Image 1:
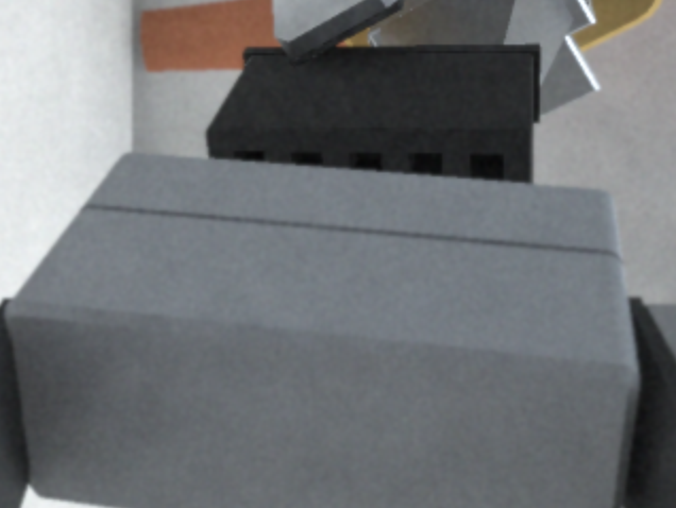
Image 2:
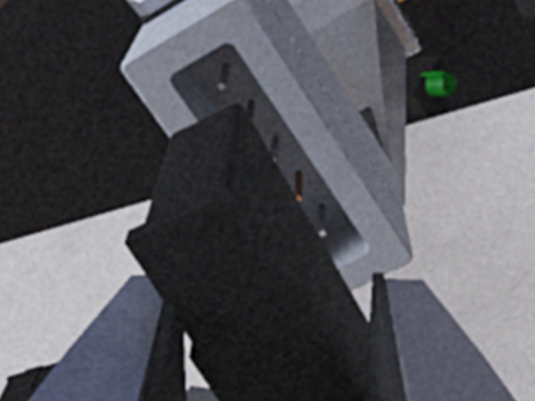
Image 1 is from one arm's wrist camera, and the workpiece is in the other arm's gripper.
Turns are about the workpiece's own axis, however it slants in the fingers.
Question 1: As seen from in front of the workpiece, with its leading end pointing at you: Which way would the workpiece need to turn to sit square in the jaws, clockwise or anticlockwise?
anticlockwise
